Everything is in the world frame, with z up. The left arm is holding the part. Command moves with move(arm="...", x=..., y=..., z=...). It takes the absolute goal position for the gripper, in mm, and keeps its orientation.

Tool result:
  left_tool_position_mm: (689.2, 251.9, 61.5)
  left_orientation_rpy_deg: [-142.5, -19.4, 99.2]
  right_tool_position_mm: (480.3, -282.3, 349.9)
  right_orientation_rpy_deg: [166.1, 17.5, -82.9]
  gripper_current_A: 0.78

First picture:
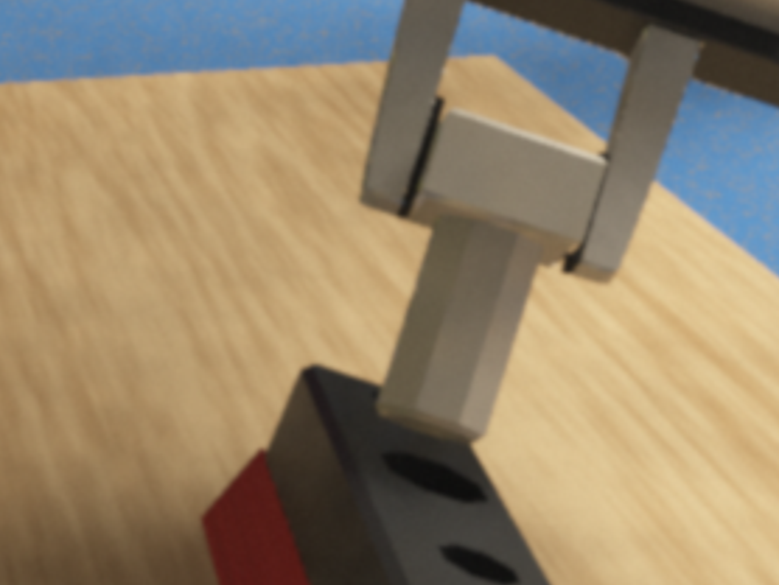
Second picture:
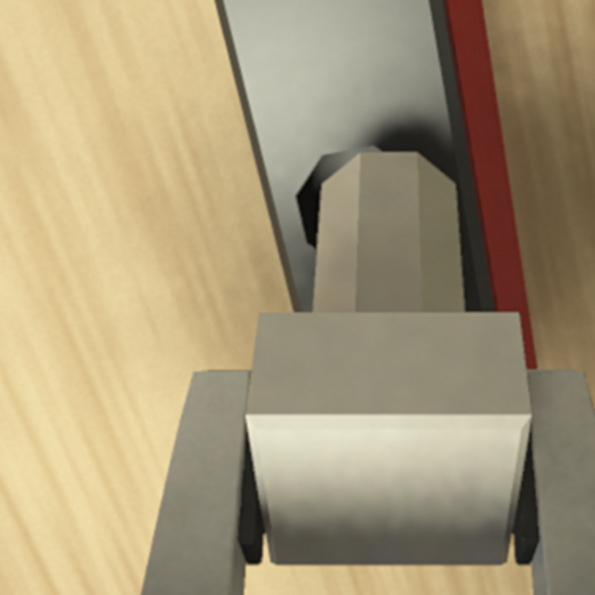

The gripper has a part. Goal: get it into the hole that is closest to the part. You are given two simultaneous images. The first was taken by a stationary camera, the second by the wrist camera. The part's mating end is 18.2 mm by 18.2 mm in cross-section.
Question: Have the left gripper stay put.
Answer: move(arm="left", x=689.2, y=251.9, z=61.5)
